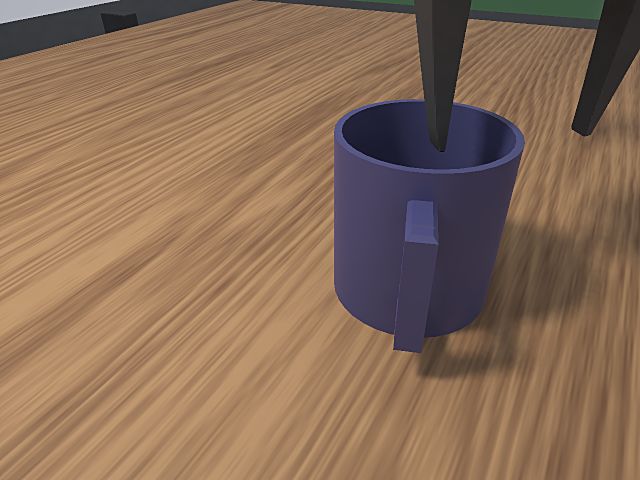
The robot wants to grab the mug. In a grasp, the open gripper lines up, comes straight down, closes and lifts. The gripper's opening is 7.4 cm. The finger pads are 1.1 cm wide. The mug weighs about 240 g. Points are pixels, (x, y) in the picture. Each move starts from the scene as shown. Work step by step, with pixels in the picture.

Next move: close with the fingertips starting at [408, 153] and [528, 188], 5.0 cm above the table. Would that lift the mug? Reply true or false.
Way in: clear.
Between the pads: nothing. They close 0.5 cm to the side of it.
Answer: false

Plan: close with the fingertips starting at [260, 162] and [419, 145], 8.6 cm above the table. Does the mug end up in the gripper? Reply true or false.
Way in: clear.
The fingers overlap it by 0.6 cm from their tips.
Width at the pads: 0.3 cm
Once gripped, the pads press on it head-on.
Weight: about 240 g
Center of mass: [414, 232], 3.9 cm horizontally from the middle of where it's gripped
The pads can hold that.
Answer: true

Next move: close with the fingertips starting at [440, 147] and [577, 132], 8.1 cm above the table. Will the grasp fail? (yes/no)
Way in: clear.
The fingers overlap it by 1.0 cm from their tips.
Width at the pads: 0.4 cm
Once gripped, the pads press on it head-on.
Weight: about 240 g
Center of mass: [414, 232], 4.4 cm horizontally from the middle of where it's gripped
The pads can hold that.
Answer: no

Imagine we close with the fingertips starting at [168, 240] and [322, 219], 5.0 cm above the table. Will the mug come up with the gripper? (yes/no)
Way in: a finger hits the mug at [340, 144].
Answer: no

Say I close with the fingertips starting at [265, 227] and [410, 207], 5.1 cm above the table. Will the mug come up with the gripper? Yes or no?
Way in: clear.
The fingers overlap it by 4.1 cm from their tips.
Width at the pads: 0.3 cm
Once gripped, the pads press on it head-on.
Weight: about 240 g
Center of mass: [414, 232], 3.9 cm horizontally from the middle of where it's gripped
The pads can hold that.
Answer: Yes

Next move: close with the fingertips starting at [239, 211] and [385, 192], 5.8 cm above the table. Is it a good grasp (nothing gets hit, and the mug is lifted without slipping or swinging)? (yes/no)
Way in: clear.
The fingers overlap it by 3.4 cm from their tips.
Width at the pads: 0.4 cm
Once gripped, the pads press on it head-on.
Weight: about 240 g
Center of mass: [414, 232], 4.0 cm horizontally from the middle of where it's gripped
The pads can hold that.
Answer: yes
